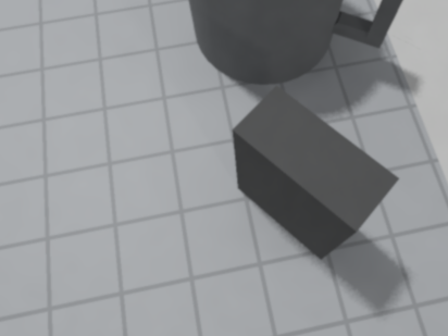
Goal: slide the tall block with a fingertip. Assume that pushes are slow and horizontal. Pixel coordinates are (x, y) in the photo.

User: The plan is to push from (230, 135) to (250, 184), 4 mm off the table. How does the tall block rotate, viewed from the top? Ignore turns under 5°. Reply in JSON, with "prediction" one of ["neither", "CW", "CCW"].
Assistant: {"prediction": "CCW"}

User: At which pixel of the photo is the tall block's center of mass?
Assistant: (301, 184)
